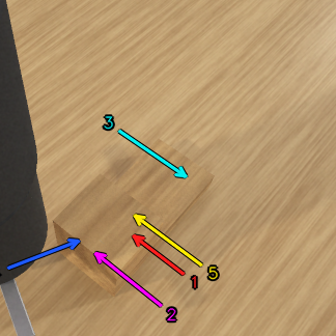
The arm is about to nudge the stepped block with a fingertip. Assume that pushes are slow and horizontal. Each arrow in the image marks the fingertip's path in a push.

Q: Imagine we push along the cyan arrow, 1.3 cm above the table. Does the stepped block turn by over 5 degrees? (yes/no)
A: yes
